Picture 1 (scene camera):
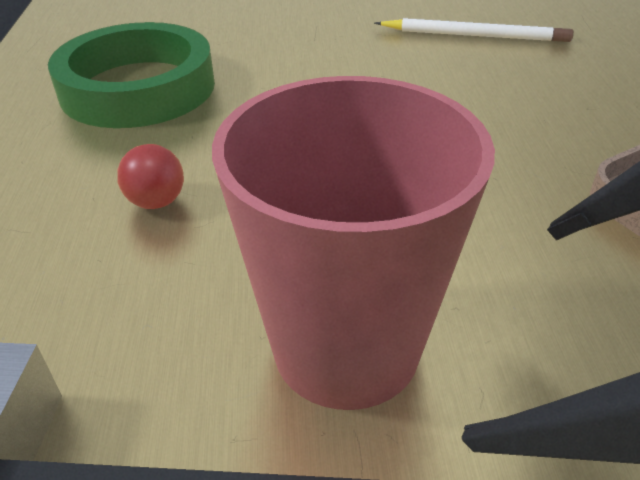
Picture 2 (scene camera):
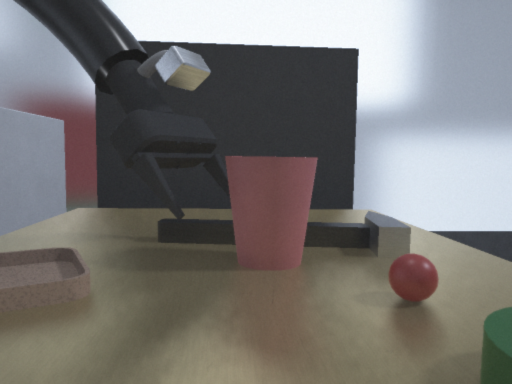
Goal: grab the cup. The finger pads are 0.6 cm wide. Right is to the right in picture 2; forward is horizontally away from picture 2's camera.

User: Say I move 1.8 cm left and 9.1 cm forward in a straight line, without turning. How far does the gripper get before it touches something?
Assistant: All the way
